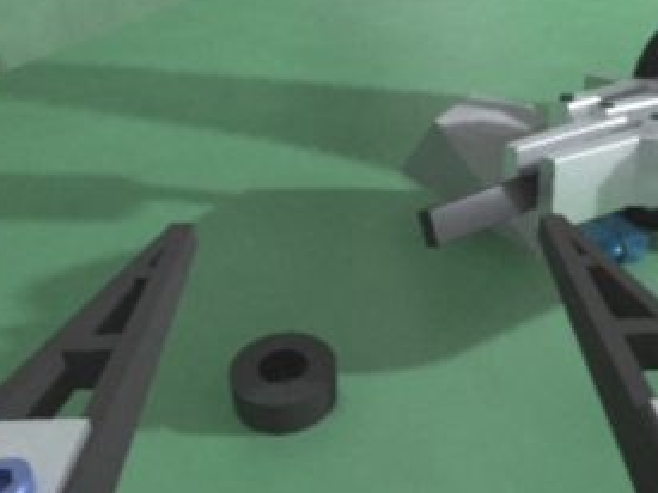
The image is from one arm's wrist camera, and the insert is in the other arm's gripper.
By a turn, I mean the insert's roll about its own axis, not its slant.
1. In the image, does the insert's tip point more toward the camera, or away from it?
Toward

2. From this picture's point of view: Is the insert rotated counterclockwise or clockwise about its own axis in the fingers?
Counterclockwise

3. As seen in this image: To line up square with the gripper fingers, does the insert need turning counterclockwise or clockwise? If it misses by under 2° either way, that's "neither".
Clockwise

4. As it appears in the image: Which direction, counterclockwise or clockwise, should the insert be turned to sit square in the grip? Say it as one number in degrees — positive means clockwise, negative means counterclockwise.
22

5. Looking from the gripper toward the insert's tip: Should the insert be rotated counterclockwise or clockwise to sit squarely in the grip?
Counterclockwise
